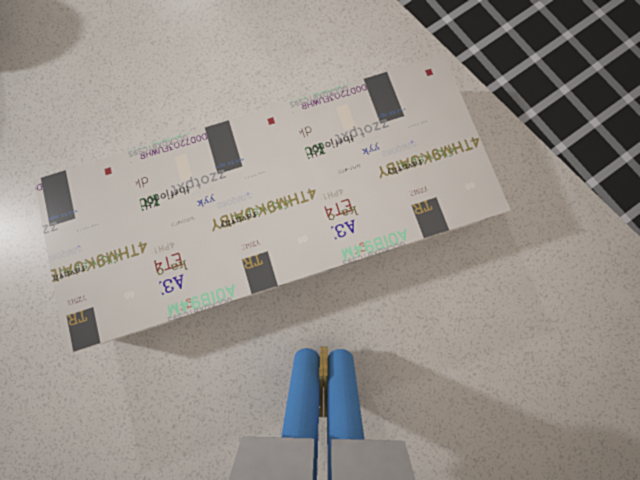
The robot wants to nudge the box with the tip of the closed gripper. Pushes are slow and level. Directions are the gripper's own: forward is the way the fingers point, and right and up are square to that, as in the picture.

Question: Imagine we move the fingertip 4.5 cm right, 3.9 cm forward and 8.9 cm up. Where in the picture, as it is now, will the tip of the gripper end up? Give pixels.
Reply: [410, 177]

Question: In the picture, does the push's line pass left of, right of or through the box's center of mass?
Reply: Right of it

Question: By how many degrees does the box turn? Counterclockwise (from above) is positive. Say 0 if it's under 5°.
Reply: 20

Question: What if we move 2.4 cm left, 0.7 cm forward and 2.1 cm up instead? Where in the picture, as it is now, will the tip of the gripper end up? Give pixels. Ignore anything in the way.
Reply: [276, 319]
